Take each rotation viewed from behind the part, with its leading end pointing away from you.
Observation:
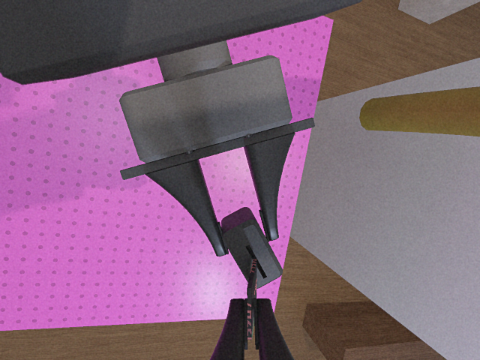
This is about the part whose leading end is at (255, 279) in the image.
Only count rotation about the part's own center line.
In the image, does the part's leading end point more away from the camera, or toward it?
away

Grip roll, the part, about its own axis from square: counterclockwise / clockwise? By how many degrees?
clockwise, 1°
